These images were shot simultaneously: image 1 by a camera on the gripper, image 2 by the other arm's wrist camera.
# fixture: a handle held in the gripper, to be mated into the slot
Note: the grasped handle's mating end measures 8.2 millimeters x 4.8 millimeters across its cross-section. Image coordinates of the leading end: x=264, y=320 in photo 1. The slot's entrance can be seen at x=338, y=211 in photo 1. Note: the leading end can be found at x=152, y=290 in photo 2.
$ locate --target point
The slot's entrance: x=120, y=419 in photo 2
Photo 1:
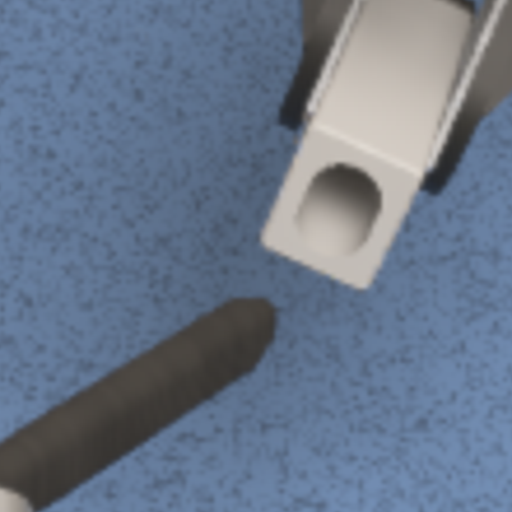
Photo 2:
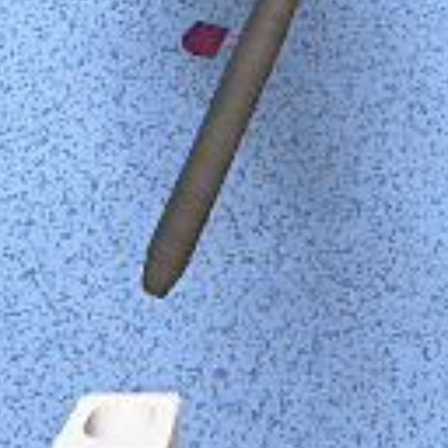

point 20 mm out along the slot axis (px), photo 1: x=297, y=319
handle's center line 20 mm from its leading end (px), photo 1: x=141, y=399
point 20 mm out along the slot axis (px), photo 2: x=122, y=245
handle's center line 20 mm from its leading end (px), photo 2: x=216, y=143
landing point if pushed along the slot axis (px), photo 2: x=151, y=396
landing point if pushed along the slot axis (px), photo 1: x=292, y=251
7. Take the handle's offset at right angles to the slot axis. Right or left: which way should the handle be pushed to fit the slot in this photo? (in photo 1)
It should be pushed to the right.
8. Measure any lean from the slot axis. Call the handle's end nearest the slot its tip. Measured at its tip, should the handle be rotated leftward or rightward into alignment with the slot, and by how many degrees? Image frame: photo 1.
Leftward, 23°
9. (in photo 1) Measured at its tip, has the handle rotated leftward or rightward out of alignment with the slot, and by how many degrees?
Rightward, 23°
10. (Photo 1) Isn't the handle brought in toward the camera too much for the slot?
No
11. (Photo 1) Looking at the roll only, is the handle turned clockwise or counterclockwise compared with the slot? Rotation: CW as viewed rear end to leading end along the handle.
counterclockwise
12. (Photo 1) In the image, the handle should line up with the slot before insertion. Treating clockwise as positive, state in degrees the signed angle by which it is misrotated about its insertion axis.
-16°
